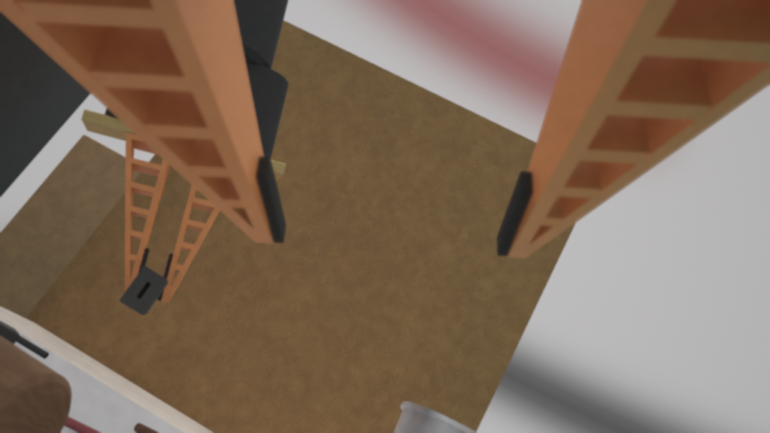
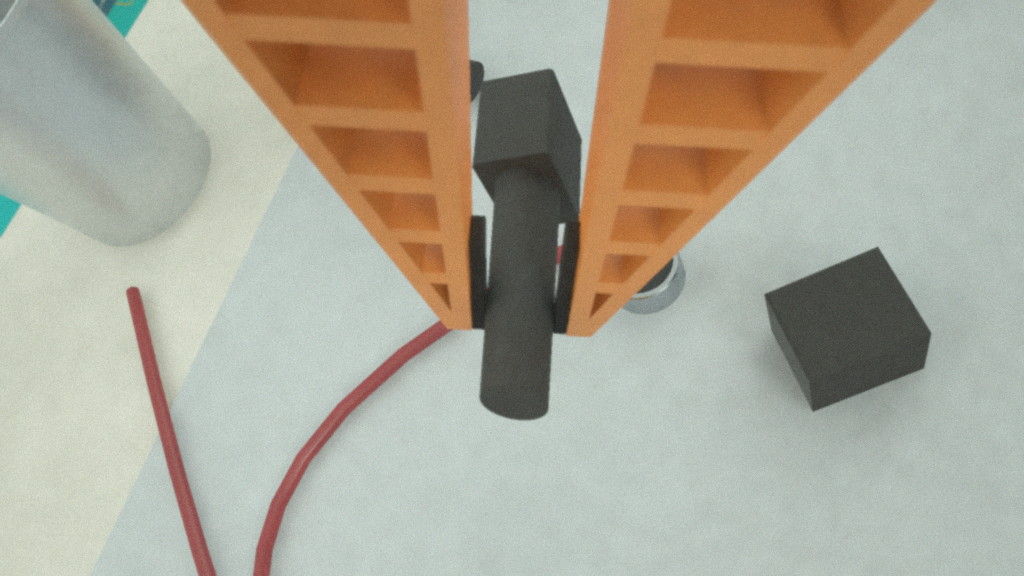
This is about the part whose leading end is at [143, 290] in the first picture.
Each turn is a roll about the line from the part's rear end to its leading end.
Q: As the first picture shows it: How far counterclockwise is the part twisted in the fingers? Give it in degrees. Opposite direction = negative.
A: -20

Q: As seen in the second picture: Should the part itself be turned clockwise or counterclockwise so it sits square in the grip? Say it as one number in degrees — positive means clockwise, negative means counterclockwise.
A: 20

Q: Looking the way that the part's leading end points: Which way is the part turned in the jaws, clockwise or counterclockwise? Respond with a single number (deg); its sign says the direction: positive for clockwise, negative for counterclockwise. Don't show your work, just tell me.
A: -20
